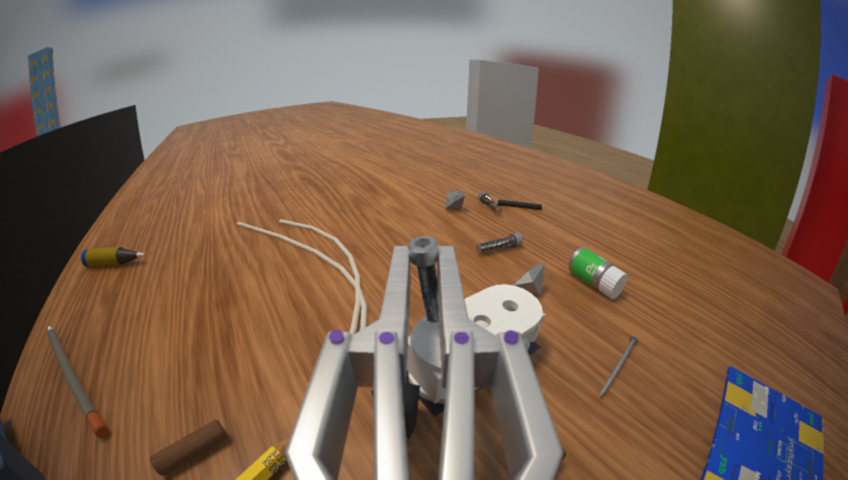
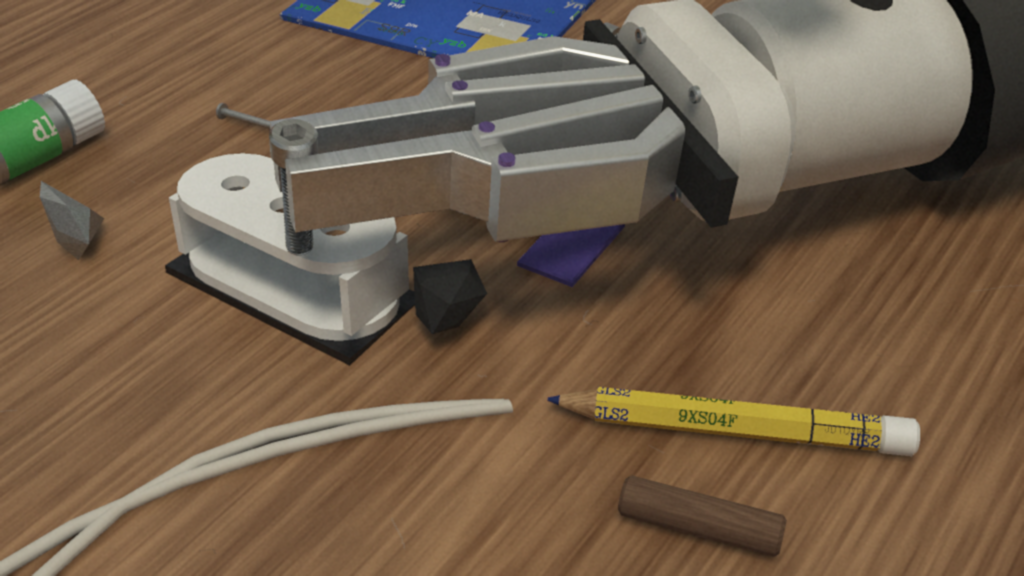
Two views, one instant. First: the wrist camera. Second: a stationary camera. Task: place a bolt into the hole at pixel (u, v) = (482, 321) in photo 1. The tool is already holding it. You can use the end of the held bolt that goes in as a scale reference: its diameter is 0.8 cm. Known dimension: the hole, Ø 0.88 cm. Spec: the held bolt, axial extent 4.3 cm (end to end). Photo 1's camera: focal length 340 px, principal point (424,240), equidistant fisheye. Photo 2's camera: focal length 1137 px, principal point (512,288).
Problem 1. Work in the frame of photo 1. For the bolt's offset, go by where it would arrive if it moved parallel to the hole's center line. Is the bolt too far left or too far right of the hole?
left

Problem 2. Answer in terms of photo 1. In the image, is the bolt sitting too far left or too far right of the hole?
Left

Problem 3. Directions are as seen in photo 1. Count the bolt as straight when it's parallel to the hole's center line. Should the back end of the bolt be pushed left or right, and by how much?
Right, 11°

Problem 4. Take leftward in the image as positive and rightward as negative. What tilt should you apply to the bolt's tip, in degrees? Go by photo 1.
11°

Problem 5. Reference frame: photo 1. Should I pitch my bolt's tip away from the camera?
No.

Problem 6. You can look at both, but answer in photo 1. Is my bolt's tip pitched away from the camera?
Yes.

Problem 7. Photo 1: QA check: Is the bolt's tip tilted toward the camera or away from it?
The tip is tilted 2° away from the camera.
